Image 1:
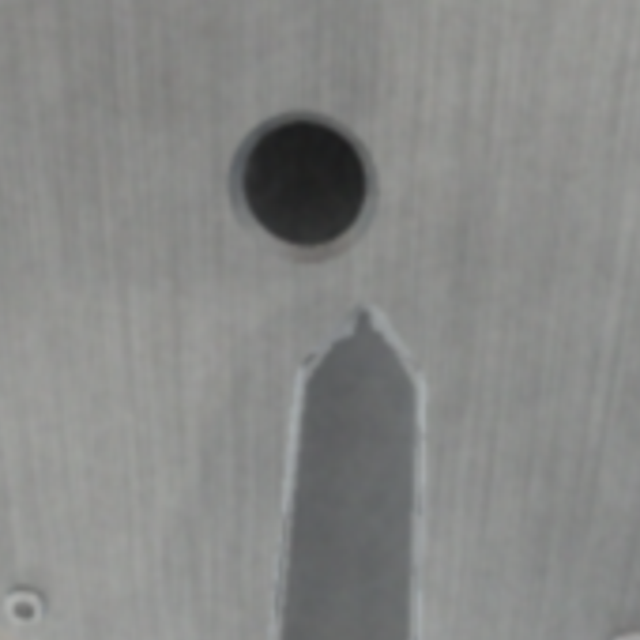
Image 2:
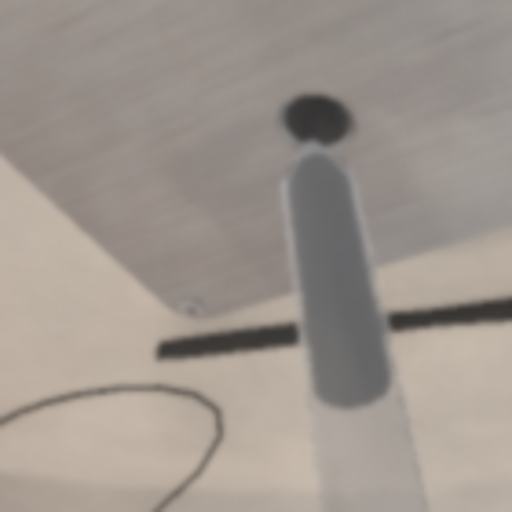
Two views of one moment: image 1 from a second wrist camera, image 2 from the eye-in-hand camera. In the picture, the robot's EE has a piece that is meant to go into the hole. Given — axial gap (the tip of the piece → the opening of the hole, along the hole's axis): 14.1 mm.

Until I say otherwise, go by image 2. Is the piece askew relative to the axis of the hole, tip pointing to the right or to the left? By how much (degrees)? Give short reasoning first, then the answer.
Tip at (312, 148)
50 mm back along its center line: (359, 417)
If it were straight, that would be at (271, 460)
The difference has a component of 78.8 px to the right
At about 9.58 px/mm, that's 78.8 / 9.58 = 8.2 mm
Its tail end leans asin(8.2 / 50) = 9° that way, so its tip points to the left
So: 9° left
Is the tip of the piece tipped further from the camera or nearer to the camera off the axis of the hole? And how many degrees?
10° further
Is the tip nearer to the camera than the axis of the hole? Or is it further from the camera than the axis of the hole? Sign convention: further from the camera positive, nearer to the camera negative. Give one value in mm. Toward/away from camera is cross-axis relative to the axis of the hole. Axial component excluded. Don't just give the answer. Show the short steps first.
Image 2: tip at (312, 148), hole at (316, 126)
Image 1: tip at (365, 315), hole at (303, 190)
Let g be the gap along the axis, d the offset away from image 2's camera, and s the offset to the right in image 2
s ≈ -0.2 mm
In image 2 it looks 3.2 mm out along the axis: 0.64 g + 0.77 d = 3.2
In image 1 it looks 7.3 mm across the axis (right is positive): -0.93 d - 0.37 s = 7.3
Solving: g = 14.3 mm, d = -7.8 mm
So: -7.8
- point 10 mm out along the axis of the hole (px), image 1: (290, 236)
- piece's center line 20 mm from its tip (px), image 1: (353, 495)
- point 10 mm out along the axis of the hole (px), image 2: (310, 169)
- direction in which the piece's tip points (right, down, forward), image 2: [-0.17, -0.69, 0.70]
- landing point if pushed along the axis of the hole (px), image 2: (320, 86)
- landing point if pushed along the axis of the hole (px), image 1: (376, 245)
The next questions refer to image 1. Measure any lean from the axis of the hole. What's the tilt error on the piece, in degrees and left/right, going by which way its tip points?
4° left
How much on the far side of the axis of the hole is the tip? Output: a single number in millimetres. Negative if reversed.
+3.2
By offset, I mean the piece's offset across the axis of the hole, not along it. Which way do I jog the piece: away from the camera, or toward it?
toward
